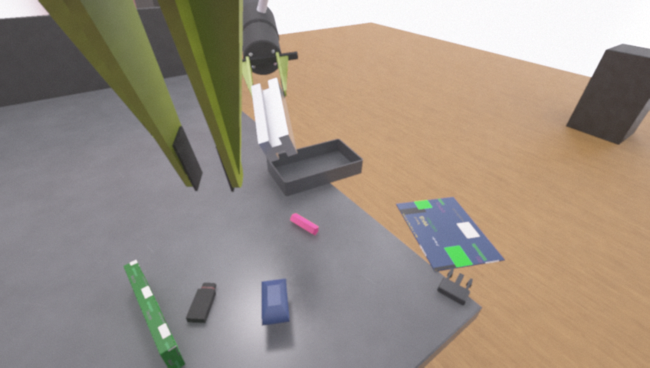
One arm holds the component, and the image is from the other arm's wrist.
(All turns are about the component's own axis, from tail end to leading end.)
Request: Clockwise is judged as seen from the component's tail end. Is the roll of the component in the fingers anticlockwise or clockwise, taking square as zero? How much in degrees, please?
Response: 11.6° clockwise
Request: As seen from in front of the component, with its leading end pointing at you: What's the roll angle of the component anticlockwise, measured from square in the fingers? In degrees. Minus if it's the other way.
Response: 11.6
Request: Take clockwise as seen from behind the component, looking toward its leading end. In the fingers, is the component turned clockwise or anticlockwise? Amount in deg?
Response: 11.6° clockwise
